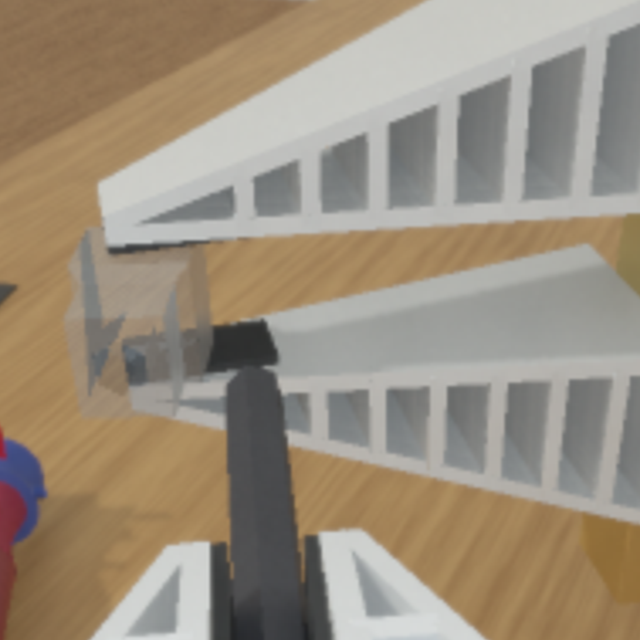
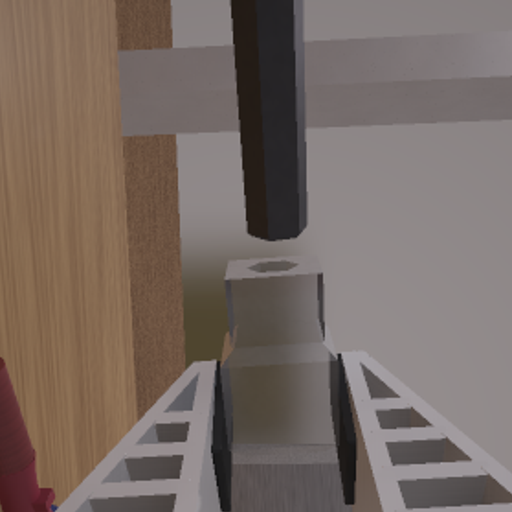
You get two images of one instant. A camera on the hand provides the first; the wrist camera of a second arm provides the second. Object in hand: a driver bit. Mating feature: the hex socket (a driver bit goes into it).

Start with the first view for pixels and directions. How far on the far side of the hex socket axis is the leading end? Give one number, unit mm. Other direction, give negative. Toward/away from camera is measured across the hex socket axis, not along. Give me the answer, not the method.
-6.2
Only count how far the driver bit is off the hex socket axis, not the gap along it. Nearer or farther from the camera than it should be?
nearer
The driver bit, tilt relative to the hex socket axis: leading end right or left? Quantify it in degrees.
left, 7 degrees
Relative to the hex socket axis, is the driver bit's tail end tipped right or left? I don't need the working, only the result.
right
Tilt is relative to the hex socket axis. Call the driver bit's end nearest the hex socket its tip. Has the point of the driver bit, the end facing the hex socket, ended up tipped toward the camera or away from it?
Away from it
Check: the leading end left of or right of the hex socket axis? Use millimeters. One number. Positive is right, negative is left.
14.1
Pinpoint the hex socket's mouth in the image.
[120, 369]
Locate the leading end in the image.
[253, 389]
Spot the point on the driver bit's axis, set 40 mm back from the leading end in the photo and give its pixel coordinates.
[271, 628]
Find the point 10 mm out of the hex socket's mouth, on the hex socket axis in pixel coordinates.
[103, 414]
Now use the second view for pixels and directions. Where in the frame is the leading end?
[277, 232]
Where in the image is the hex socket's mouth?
[273, 266]
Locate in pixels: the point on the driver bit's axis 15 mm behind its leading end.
[269, 56]
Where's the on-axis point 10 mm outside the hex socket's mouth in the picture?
[267, 180]
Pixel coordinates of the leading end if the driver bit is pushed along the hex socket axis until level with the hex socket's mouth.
[281, 297]
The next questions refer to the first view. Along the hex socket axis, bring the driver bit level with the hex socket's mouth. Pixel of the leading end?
[259, 360]
